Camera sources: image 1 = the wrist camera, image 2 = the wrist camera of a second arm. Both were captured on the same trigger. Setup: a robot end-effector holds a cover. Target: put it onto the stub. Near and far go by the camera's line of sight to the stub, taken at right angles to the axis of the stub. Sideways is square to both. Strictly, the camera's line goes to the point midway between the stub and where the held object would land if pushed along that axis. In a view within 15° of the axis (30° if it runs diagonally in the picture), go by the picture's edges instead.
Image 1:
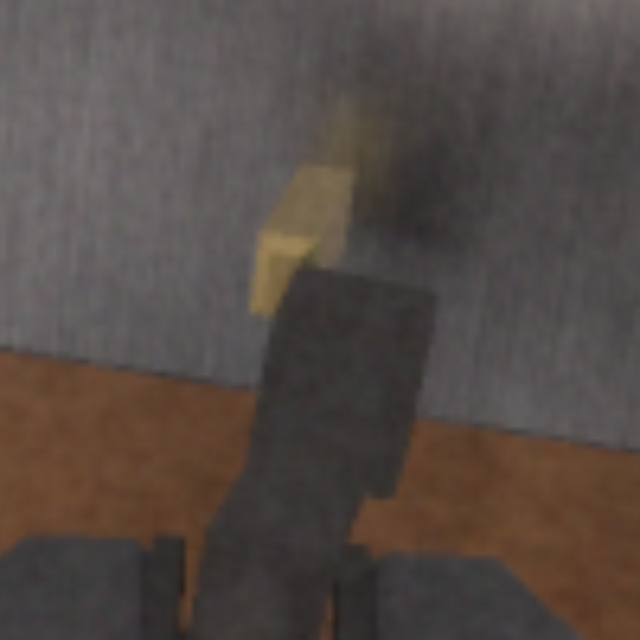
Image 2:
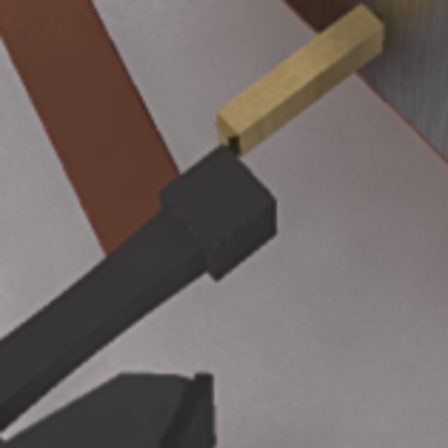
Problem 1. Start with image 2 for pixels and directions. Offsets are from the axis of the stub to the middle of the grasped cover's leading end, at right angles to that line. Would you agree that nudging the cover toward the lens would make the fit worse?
No
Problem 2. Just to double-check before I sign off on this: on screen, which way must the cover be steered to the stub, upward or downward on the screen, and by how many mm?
Upward, 6.9 mm
